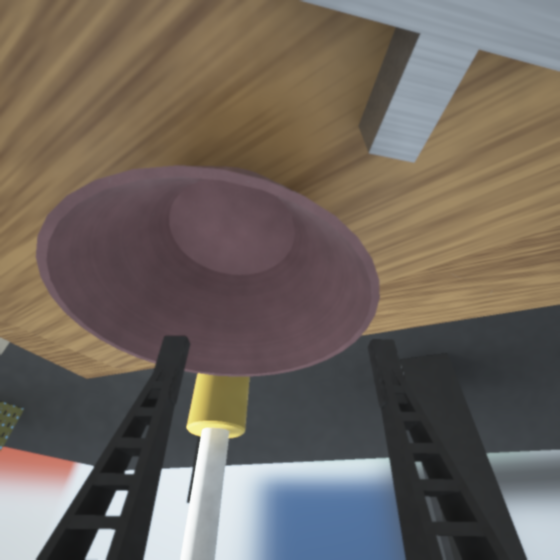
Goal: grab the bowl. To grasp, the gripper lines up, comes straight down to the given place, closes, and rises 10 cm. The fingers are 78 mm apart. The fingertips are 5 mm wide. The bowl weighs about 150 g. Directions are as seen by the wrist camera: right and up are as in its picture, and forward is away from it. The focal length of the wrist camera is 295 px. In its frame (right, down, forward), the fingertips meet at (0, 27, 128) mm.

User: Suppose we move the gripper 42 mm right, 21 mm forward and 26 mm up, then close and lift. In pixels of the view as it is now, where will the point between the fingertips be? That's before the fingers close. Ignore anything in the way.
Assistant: (362, 281)

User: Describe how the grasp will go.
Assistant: It swings in the fingers, since they grip too far from its center of mass.
